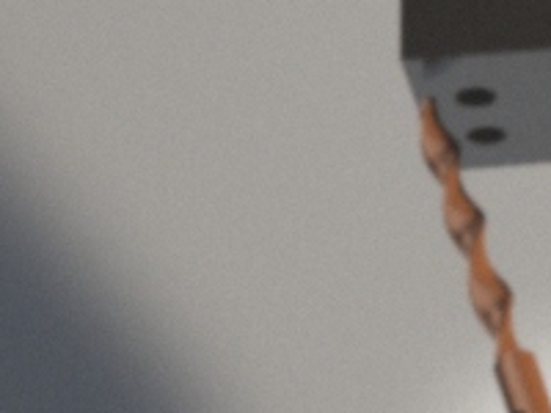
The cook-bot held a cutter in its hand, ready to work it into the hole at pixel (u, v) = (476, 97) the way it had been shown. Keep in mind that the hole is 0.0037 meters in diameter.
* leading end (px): (427, 109)
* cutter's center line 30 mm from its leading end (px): (520, 381)
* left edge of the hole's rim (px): (455, 97)
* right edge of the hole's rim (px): (496, 97)
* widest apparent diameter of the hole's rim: 41 px
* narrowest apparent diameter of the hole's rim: 20 px
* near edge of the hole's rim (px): (476, 87)
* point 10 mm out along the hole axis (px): (478, 195)
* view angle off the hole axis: 61 degrees
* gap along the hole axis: 3.0 mm
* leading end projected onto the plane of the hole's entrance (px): (427, 80)

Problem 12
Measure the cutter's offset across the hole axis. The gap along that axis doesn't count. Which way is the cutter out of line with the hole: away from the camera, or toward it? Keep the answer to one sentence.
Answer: It is out of line toward the camera.

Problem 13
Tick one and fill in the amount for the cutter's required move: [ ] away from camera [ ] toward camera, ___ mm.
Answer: Away from camera, 3.2 mm

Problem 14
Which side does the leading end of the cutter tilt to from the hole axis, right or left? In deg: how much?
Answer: left, 13 degrees

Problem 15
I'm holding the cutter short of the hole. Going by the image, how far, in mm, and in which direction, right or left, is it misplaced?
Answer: 4.2 mm, left

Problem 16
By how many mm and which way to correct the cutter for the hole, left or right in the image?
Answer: 4.2 mm right

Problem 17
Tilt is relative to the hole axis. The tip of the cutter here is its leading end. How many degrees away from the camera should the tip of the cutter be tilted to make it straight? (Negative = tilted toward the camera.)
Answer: -17°

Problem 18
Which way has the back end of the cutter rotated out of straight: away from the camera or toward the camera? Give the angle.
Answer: Toward the camera, 17°
